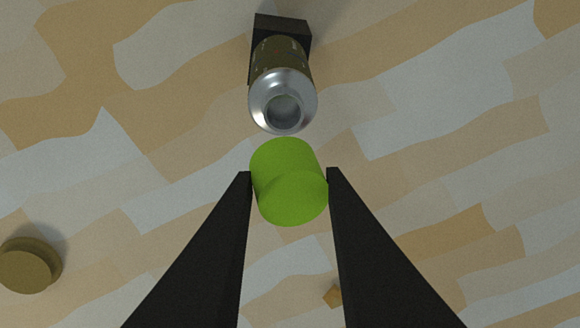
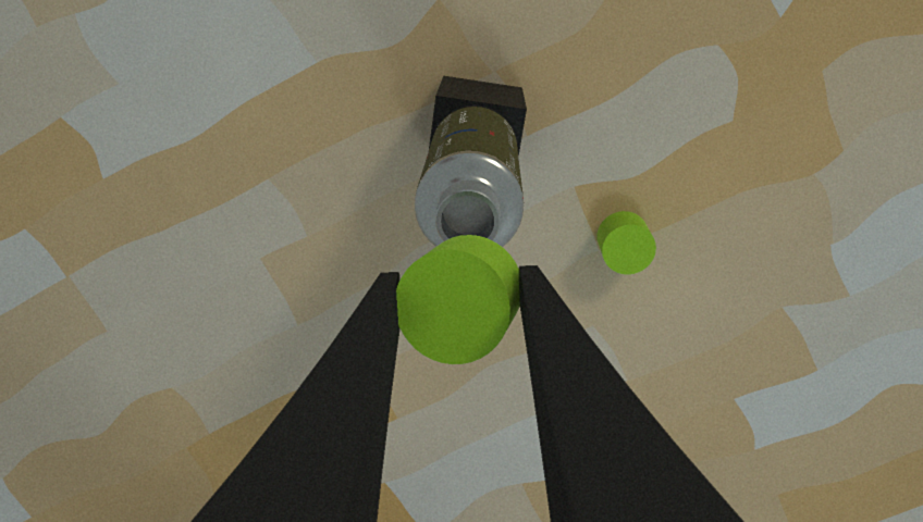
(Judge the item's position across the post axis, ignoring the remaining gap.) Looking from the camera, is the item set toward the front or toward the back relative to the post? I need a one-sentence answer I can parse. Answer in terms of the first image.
It is set toward the back.
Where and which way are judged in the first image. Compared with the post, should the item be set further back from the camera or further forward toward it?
Further forward
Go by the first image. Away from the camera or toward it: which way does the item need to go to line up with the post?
toward
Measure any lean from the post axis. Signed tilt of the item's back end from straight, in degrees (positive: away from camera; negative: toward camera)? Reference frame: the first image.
+11°
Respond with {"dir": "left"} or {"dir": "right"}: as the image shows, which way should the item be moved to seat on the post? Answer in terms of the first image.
{"dir": "right"}
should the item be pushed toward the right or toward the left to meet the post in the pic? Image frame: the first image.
toward the right
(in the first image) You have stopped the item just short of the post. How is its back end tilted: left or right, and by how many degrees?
Right, 9°
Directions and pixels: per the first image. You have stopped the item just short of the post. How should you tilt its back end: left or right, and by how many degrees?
Left, 9°
